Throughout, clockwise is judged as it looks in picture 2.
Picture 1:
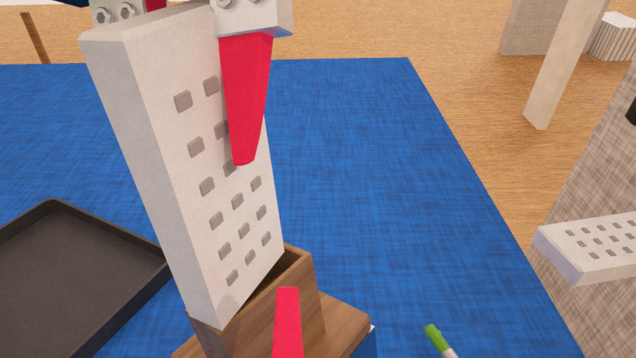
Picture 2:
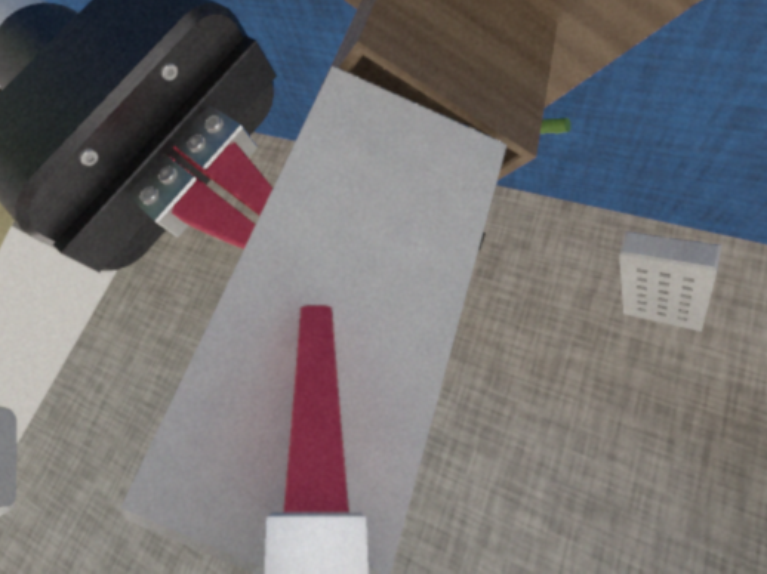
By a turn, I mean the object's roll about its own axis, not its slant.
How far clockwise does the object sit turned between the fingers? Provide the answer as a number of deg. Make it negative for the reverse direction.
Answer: 13.5
